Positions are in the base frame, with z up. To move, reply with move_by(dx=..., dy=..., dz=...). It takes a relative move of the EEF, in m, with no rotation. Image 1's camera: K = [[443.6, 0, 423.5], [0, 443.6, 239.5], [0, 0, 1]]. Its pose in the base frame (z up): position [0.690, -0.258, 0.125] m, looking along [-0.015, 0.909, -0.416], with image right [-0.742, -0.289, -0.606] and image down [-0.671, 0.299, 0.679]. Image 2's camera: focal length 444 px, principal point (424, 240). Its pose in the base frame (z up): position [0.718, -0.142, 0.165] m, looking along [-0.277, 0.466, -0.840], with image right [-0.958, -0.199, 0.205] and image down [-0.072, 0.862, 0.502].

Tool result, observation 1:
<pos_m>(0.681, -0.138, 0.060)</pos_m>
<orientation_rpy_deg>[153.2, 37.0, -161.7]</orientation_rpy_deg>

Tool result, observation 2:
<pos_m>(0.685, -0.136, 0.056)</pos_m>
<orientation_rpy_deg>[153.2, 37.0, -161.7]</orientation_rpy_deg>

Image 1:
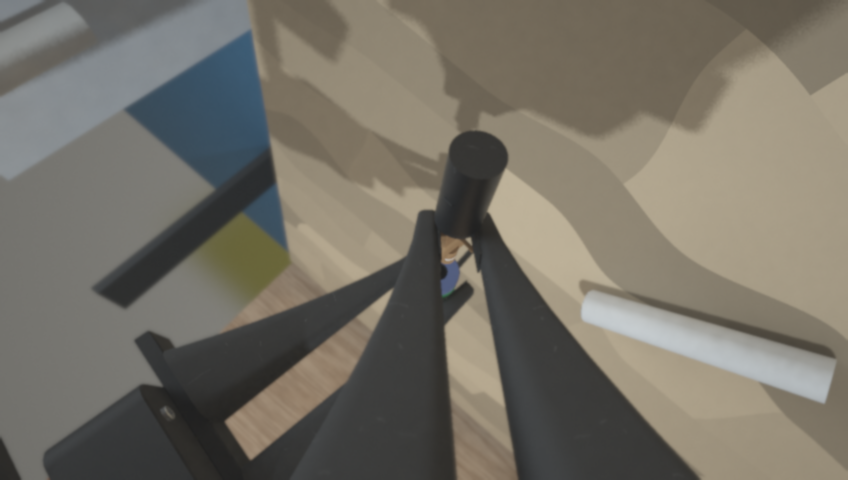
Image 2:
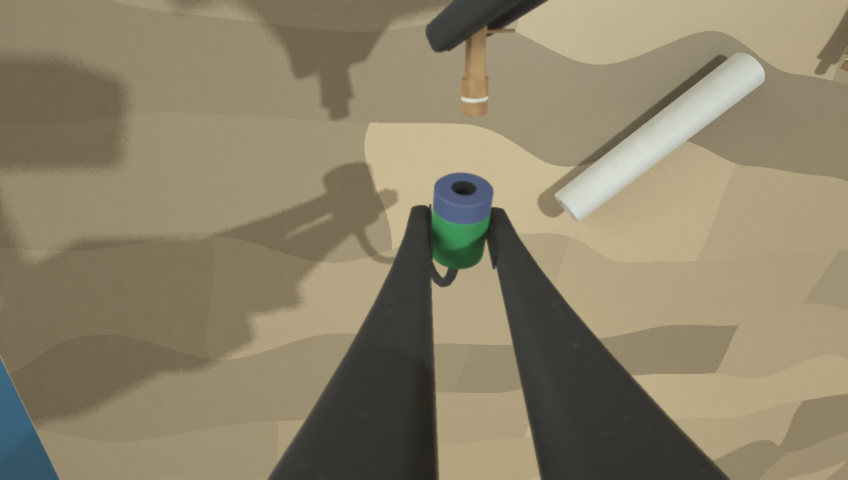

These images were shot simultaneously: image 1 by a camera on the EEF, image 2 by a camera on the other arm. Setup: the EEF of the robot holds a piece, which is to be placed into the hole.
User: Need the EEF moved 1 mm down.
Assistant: move_by(dx=0.000, dy=0.000, dz=-0.001)
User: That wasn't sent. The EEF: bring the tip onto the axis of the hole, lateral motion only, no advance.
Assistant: move_by(dx=0.001, dy=0.000, dz=0.001)
